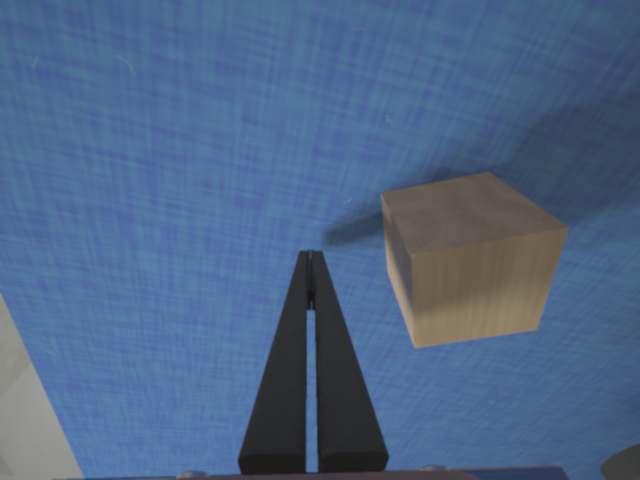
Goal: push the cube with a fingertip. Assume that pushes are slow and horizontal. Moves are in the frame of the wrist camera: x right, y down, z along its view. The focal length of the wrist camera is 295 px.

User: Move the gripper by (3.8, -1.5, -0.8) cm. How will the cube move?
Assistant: It slides, and turns clockwise by about 20° (seen from above).

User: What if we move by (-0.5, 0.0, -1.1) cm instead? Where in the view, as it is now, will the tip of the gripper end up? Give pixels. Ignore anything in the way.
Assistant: (296, 260)

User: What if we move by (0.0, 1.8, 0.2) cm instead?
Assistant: (310, 301)

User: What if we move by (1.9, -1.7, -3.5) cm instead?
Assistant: (373, 205)
